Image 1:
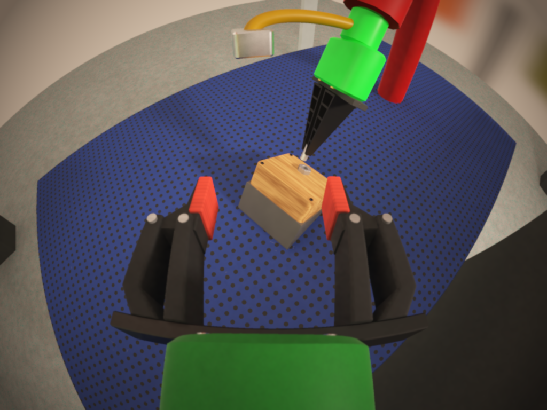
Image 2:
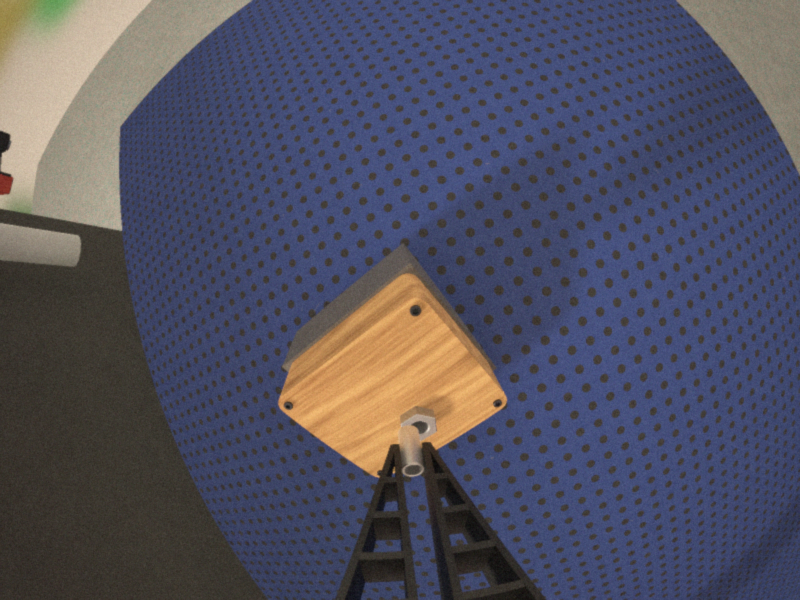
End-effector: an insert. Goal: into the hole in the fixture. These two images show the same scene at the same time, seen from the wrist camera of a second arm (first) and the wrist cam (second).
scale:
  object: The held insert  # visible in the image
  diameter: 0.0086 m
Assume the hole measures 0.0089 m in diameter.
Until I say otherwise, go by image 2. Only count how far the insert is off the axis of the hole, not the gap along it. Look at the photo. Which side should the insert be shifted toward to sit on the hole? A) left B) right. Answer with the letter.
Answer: B
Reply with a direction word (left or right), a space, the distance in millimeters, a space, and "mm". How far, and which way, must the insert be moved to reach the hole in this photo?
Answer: right 5 mm
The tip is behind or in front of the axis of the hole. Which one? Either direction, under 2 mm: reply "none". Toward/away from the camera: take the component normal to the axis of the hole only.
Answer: in front
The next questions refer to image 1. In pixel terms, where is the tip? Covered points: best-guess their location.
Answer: (303, 159)
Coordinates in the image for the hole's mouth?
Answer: (305, 167)
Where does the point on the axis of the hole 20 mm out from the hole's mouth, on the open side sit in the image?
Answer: (311, 154)
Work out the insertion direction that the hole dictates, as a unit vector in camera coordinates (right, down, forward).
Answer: [-0.34, 0.74, 0.58]
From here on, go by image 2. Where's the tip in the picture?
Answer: (408, 432)
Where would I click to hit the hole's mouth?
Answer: (419, 428)
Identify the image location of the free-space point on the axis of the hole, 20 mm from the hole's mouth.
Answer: (424, 460)
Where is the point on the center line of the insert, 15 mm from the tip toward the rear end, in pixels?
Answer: (411, 459)
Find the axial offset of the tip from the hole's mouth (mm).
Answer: 14
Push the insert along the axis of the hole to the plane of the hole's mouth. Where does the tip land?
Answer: (405, 410)
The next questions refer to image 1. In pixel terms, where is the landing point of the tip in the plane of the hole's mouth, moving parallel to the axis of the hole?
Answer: (298, 168)
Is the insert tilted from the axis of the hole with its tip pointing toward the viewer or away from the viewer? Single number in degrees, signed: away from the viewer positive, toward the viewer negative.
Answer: 0
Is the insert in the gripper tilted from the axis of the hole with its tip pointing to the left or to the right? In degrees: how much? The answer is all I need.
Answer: 0°
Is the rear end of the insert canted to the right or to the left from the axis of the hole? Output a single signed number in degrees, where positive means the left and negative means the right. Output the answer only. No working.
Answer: 0
